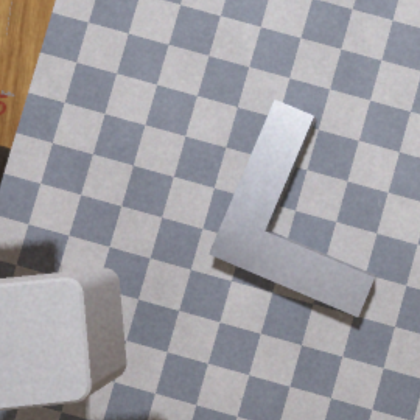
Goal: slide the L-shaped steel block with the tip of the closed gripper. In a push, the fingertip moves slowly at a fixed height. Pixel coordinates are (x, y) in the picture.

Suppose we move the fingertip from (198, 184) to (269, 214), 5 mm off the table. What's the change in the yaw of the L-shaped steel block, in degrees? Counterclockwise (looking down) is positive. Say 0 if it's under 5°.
0
